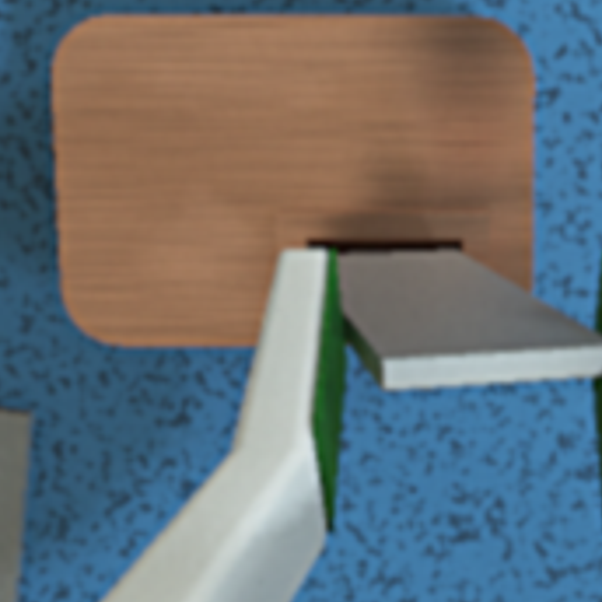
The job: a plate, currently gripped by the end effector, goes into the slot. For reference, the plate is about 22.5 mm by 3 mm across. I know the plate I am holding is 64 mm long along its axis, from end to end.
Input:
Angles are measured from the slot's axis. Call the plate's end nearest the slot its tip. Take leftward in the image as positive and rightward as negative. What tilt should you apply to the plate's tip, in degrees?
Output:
-14°
